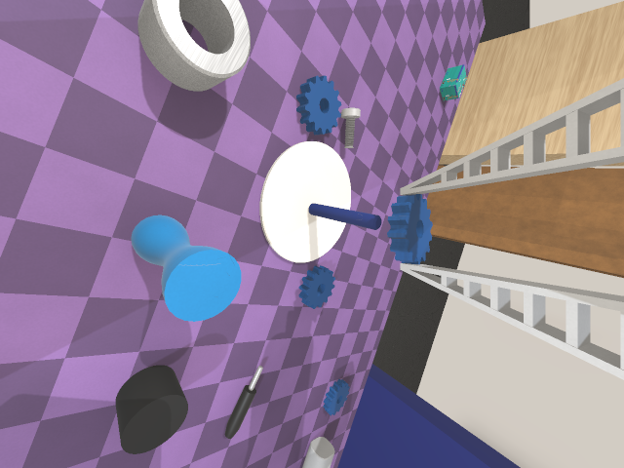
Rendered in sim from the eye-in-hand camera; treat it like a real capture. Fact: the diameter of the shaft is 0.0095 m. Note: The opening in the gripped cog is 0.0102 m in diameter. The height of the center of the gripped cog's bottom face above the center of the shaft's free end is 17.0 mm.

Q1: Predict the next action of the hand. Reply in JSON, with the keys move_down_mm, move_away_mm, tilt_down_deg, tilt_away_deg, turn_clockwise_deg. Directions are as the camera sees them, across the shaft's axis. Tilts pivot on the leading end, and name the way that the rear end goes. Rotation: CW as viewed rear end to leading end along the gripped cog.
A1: {"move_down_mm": -0.4, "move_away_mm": 2.3, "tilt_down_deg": 12, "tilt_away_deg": 0, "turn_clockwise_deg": 0}
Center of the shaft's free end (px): (378, 223)
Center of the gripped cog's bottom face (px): (403, 229)
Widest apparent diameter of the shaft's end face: 11 px
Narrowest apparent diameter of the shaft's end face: 6 px
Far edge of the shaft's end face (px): (381, 223)
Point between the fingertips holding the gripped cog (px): (405, 229)
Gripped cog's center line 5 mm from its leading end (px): (412, 229)
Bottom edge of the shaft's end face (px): (377, 228)
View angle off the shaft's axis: 61 deg
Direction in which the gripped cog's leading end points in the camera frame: [-0.70, 0.00, 0.71]
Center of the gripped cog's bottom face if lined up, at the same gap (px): (405, 228)
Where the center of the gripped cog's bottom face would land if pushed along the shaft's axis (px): (376, 223)
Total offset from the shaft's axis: 2.3 mm
